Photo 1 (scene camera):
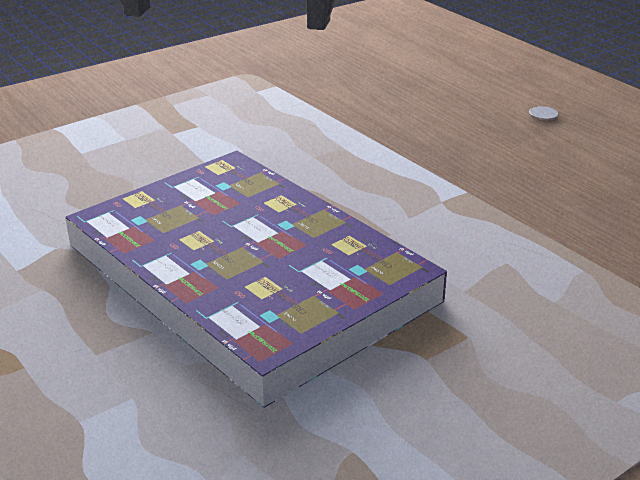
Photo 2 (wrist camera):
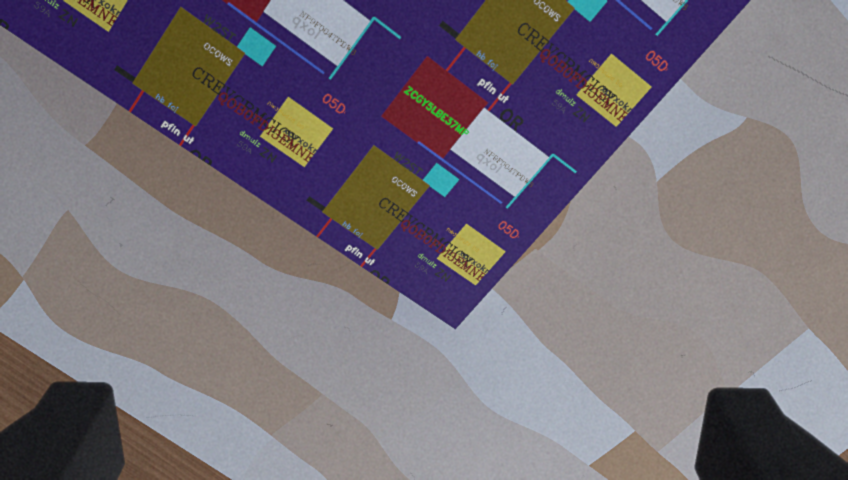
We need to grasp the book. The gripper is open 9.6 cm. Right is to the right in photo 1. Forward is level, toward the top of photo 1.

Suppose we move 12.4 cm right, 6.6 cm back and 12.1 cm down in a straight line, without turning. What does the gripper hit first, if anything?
The book
